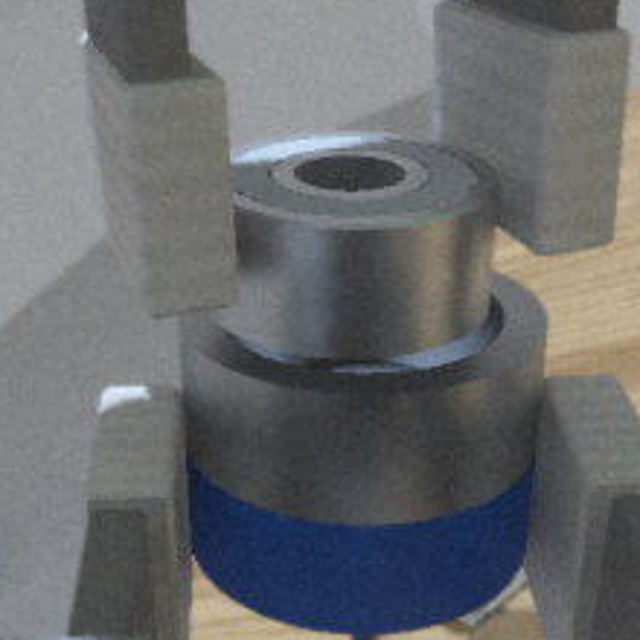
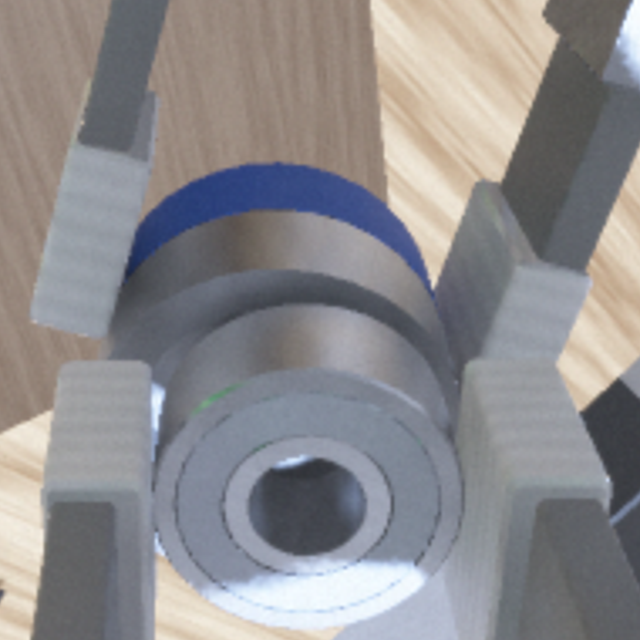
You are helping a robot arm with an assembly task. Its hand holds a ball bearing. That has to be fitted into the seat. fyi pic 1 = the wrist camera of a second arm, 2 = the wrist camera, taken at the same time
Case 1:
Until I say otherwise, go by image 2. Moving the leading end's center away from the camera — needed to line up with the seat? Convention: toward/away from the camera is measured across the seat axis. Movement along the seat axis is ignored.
Yes
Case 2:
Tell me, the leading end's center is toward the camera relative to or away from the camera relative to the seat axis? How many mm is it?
Toward, 2.0 mm
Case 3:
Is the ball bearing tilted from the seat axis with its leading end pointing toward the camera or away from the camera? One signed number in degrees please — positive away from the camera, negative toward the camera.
1
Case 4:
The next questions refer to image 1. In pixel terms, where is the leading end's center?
(346, 295)
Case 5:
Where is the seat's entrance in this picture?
(361, 310)
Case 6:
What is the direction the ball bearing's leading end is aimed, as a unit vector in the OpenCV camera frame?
[0.01, 0.88, 0.47]
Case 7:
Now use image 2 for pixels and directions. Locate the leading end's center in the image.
(301, 434)
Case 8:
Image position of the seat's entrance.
(274, 438)
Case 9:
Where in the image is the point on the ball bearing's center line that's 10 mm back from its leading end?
(306, 499)
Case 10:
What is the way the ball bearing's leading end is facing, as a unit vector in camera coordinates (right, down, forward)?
[0.04, -0.49, 0.87]
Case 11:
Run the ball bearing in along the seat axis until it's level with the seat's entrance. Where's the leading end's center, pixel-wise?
(300, 418)
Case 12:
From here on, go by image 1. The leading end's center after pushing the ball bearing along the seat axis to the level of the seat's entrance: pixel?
(346, 322)
